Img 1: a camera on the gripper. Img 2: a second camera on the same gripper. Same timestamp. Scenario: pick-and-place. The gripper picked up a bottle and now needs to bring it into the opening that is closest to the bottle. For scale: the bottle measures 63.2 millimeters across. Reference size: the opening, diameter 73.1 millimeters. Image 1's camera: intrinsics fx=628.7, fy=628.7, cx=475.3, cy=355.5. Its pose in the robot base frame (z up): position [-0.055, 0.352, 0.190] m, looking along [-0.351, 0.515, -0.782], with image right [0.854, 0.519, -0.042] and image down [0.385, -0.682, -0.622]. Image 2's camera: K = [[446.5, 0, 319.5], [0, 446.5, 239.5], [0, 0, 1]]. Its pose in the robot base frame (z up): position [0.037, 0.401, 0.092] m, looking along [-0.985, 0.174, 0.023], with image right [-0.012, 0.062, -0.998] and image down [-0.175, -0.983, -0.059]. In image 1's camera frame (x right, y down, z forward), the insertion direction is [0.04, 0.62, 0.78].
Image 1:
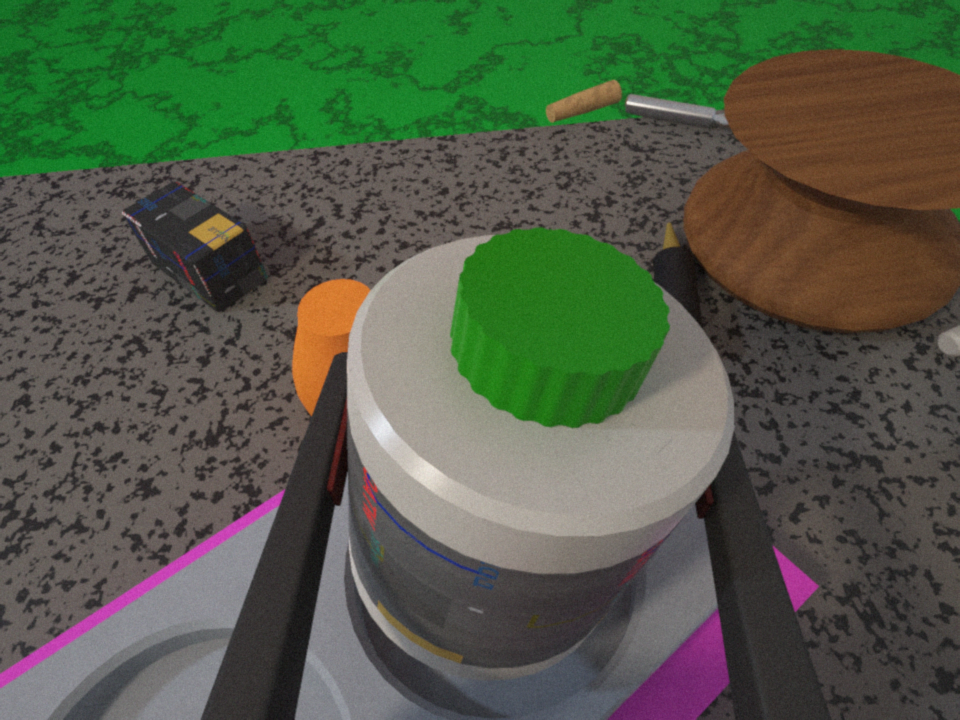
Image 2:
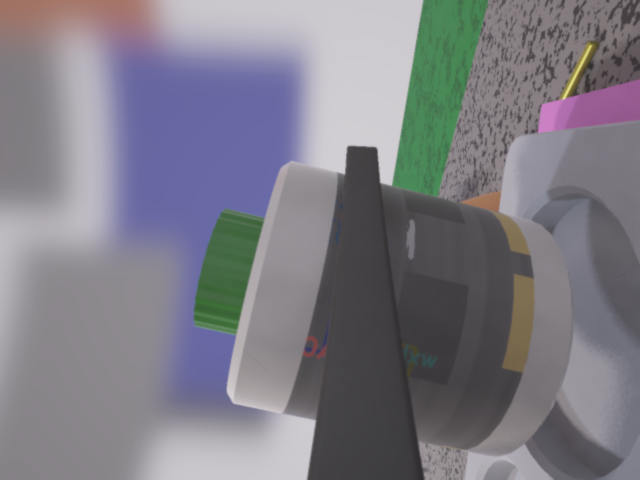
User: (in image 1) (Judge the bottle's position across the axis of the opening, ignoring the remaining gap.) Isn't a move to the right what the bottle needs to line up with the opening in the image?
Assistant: Yes

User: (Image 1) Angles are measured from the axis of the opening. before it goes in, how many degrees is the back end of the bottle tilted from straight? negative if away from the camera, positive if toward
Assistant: -3°

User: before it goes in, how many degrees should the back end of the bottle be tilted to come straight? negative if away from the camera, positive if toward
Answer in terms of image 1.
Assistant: +3°

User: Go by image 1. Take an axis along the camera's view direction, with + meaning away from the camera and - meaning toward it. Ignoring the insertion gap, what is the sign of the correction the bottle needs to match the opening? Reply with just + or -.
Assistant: +

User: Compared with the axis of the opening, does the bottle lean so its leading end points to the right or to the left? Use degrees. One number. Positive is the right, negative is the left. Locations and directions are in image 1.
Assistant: -11

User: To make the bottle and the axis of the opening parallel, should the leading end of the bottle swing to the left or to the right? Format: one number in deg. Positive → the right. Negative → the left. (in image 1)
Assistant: 11

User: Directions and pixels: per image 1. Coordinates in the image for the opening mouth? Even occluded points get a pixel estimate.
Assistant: (493,555)

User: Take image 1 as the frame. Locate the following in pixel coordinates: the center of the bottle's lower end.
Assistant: (482,540)

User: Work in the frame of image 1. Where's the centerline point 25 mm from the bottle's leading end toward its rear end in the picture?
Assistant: (500,487)

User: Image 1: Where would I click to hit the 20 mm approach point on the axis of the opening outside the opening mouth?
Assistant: (492,523)

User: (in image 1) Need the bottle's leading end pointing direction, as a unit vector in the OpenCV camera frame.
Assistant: [-0.14, 0.67, 0.73]

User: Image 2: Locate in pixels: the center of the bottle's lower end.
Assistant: (501,332)

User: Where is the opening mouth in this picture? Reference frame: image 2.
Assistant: (550,327)

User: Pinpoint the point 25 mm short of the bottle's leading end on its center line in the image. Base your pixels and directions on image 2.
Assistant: (414,312)

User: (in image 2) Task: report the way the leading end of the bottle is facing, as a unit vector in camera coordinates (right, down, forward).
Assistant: [0.97, 0.23, 0.07]

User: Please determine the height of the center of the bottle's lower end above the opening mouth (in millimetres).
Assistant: 12.7

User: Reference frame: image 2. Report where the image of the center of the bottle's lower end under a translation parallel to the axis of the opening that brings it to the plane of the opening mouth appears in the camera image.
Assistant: (547,335)

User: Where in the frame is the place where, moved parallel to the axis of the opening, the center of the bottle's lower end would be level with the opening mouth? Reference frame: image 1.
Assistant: (484,560)

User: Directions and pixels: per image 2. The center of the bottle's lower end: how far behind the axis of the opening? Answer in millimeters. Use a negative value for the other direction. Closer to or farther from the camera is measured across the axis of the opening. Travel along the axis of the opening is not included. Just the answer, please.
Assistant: 1.5

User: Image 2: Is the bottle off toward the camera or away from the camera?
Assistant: away from the camera

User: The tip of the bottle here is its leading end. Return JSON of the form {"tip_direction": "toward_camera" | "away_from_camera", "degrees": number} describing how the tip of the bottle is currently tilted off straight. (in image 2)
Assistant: {"tip_direction": "away_from_camera", "degrees": 7}

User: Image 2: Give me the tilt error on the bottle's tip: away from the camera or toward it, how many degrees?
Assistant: Away from the camera, 7°

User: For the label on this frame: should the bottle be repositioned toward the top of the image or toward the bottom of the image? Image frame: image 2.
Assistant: Top

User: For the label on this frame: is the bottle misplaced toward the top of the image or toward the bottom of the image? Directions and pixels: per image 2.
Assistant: Bottom
